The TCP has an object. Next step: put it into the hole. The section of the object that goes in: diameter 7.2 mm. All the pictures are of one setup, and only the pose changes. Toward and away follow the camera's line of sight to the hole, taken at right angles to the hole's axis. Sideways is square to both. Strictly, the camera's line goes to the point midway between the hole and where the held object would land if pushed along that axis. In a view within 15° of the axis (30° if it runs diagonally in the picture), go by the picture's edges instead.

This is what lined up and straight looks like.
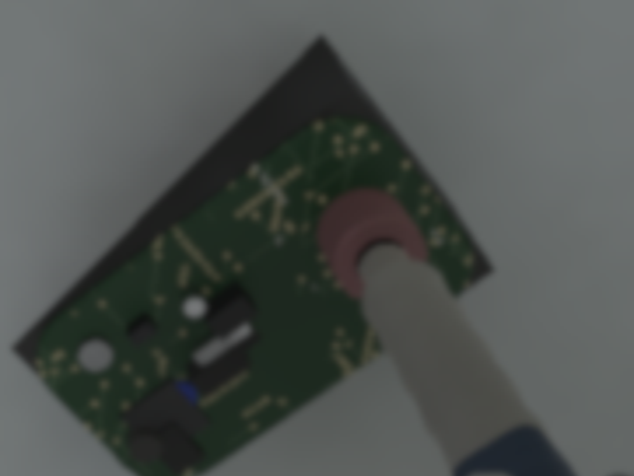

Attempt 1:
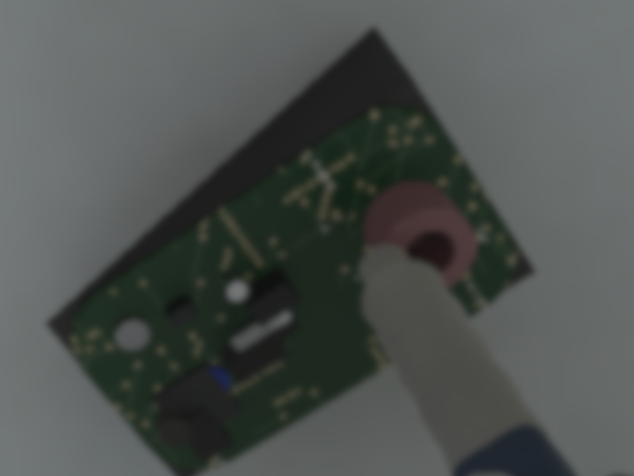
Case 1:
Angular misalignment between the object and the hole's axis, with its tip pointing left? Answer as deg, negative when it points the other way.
0
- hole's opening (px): [430, 253]
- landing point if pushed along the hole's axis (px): [381, 262]
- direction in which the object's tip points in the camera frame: [0.00, -0.47, 0.88]

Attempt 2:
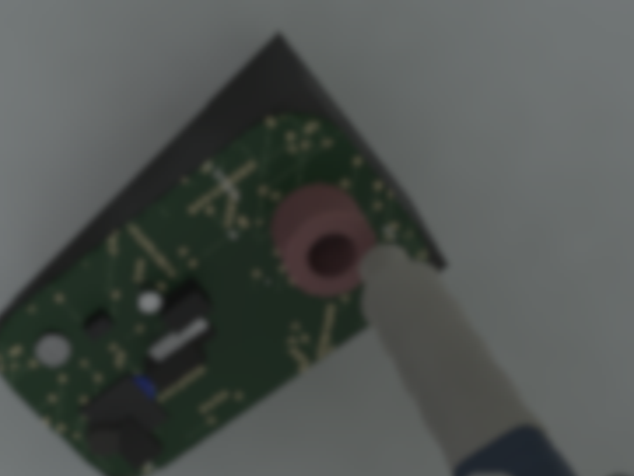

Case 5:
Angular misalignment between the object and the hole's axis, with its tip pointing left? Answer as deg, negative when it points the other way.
0
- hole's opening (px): [331, 255]
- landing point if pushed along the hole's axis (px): [377, 256]
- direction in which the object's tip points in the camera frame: [0.00, -0.47, 0.88]
